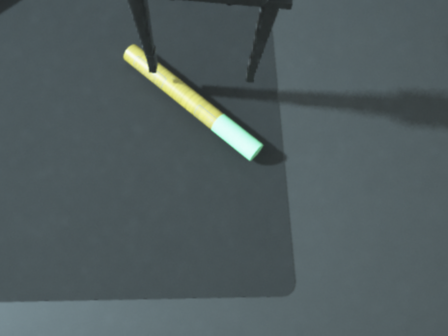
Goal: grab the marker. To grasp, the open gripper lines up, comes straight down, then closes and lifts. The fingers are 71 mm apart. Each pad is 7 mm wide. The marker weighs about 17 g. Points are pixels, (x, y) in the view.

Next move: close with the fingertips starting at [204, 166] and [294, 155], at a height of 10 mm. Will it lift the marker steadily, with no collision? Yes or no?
No
